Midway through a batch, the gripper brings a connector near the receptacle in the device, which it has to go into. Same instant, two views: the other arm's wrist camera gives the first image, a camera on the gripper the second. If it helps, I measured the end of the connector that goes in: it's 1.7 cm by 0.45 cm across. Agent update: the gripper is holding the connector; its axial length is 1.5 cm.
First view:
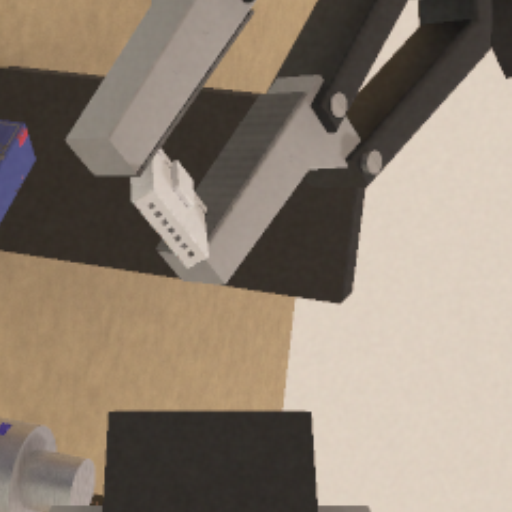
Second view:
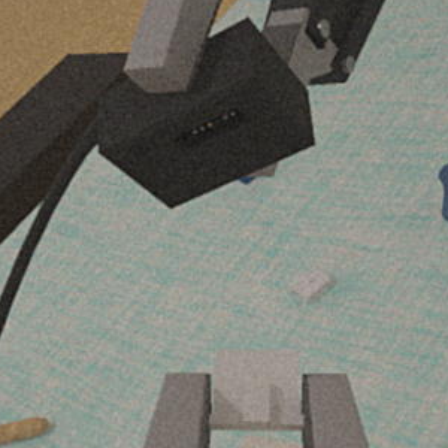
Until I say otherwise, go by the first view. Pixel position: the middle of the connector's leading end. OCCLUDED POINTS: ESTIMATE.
[171, 230]
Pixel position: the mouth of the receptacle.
[250, 475]
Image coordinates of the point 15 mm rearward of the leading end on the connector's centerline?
[167, 180]
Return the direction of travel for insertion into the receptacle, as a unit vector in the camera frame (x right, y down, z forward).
[0.00, 0.81, -0.59]
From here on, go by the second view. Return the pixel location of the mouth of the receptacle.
[210, 130]
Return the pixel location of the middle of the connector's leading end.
[256, 353]
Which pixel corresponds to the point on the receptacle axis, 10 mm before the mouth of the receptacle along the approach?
[212, 166]
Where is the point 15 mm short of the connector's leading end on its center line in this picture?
[256, 425]
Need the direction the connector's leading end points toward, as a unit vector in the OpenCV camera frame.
[-0.01, -0.94, 0.35]
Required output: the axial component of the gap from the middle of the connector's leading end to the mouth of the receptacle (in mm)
50 mm
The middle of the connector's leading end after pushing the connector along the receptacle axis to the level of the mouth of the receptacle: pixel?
[240, 159]
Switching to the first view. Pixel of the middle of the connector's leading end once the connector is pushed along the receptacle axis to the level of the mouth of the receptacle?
[165, 474]
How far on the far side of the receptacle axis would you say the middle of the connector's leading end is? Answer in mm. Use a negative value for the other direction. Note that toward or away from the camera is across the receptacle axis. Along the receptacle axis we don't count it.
0
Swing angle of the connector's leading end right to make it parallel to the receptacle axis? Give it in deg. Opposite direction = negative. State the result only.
-4
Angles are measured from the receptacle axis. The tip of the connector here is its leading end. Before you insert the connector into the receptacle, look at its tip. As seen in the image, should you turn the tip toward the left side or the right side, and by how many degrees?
The left side, 4 degrees
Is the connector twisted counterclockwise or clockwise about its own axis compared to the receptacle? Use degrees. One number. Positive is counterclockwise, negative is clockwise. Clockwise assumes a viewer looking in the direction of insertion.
-32
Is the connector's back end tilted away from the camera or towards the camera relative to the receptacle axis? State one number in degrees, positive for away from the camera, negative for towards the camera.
8
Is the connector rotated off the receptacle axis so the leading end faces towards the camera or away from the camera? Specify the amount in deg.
towards, 8°
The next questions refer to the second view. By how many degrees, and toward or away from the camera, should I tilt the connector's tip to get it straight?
7 degrees, away from the camera.
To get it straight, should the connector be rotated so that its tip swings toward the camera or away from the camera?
Away from the camera
